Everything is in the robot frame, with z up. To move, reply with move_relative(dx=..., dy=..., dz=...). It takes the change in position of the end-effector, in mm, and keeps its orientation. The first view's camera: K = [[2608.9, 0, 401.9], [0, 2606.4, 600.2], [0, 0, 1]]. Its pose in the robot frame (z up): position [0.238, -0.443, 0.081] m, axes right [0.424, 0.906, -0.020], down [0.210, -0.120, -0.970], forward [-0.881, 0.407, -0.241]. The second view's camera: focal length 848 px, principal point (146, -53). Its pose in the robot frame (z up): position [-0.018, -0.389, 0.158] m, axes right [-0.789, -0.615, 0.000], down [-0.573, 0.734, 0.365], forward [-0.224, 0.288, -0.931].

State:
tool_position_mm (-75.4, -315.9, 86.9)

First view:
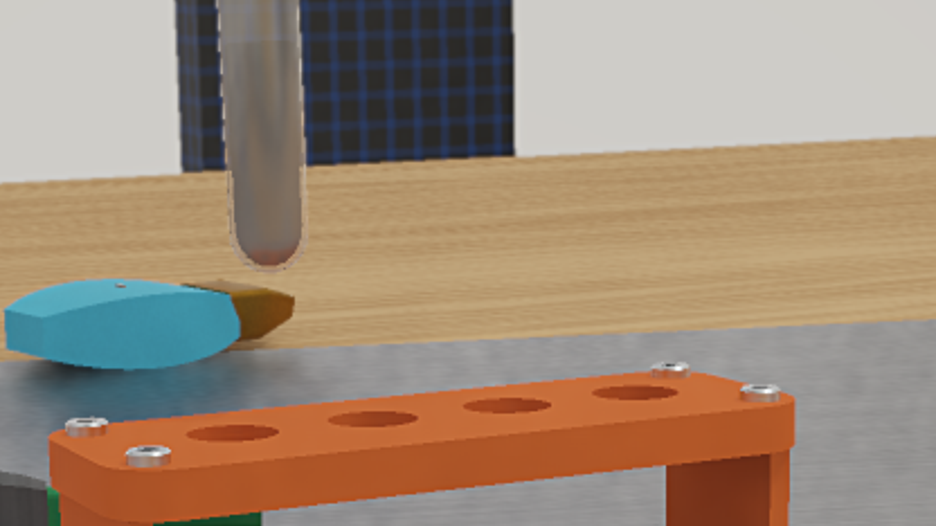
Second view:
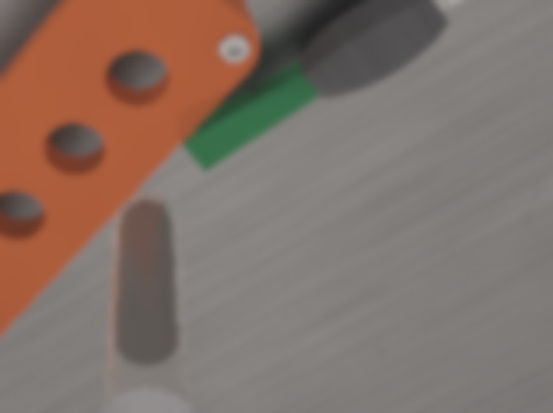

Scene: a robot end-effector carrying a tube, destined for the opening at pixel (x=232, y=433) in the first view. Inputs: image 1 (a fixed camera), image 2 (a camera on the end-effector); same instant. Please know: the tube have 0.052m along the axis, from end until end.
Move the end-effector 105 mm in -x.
move_relative(dx=-105.0, dy=0.0, dz=0.0)
